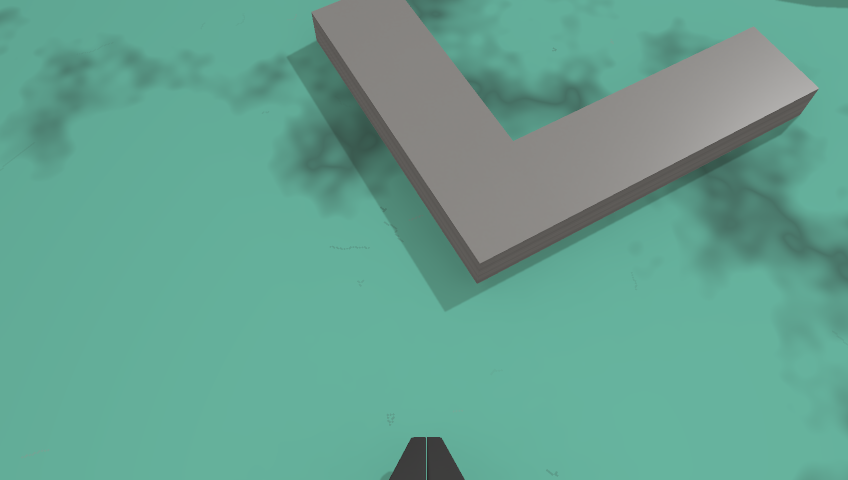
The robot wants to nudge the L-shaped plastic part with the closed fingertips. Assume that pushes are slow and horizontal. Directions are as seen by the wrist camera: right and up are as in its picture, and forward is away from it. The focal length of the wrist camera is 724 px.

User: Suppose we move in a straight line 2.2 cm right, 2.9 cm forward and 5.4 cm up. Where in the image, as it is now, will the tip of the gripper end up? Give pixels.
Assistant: (517, 182)

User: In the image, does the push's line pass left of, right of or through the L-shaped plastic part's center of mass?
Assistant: Through it

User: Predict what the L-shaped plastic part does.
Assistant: It slides along with almost no turn.
